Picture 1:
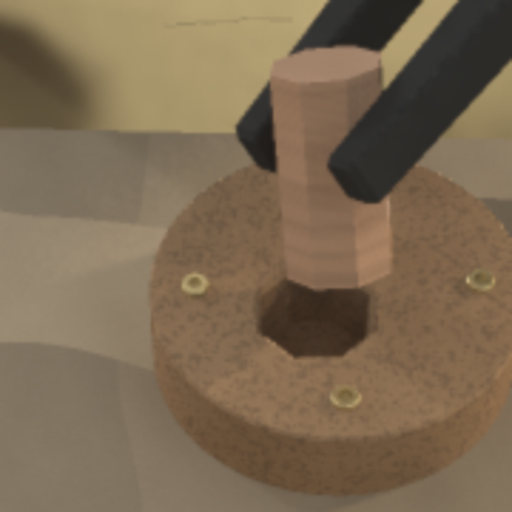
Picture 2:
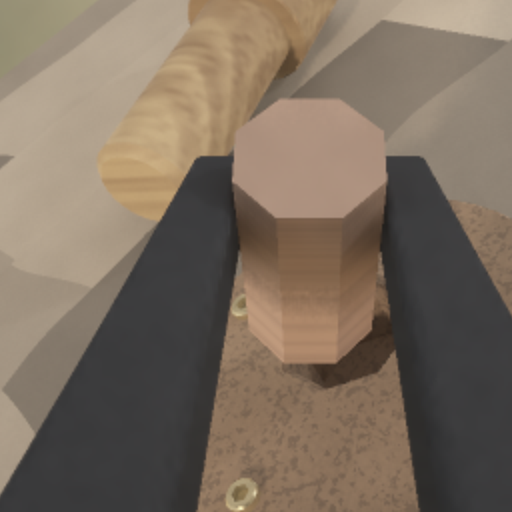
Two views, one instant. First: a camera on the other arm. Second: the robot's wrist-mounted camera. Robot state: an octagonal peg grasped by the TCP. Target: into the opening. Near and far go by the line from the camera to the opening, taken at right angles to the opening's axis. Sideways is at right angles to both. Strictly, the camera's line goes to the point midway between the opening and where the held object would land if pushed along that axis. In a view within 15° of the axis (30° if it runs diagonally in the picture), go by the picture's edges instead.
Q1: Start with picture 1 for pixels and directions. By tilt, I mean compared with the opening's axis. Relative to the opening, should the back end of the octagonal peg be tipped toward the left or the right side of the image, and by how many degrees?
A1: Toward the right side, 7.7 degrees

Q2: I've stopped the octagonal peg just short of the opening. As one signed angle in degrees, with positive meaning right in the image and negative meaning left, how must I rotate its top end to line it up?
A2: 7.7°

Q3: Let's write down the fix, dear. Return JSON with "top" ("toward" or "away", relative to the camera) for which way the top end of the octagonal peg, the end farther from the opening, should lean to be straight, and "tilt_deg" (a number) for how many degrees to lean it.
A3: {"top": "toward", "tilt_deg": 25.9}

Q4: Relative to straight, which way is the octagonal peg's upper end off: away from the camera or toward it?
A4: Its upper end is off away from the camera.

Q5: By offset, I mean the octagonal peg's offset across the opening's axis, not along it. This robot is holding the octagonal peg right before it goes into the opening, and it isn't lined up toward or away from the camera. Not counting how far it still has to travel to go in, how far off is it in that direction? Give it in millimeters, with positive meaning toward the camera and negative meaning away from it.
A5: -2 mm

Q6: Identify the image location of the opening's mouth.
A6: [315, 310]

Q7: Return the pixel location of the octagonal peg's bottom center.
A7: [339, 267]

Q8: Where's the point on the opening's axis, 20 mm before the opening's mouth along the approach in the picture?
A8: [321, 230]

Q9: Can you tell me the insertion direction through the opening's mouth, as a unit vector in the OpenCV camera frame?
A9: [0.06, 0.54, 0.84]

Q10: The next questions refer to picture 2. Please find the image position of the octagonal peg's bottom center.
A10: [310, 307]

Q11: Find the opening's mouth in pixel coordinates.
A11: [344, 326]

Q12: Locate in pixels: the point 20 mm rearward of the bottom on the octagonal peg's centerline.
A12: [310, 225]

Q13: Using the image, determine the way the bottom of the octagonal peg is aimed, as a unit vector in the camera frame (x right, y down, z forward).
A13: [0.00, 0.62, 0.78]

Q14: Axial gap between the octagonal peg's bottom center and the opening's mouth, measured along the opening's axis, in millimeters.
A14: 9 mm

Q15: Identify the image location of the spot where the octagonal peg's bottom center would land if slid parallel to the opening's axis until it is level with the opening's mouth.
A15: [336, 348]

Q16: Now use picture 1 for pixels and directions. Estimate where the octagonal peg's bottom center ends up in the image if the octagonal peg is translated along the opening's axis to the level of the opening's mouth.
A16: [336, 303]
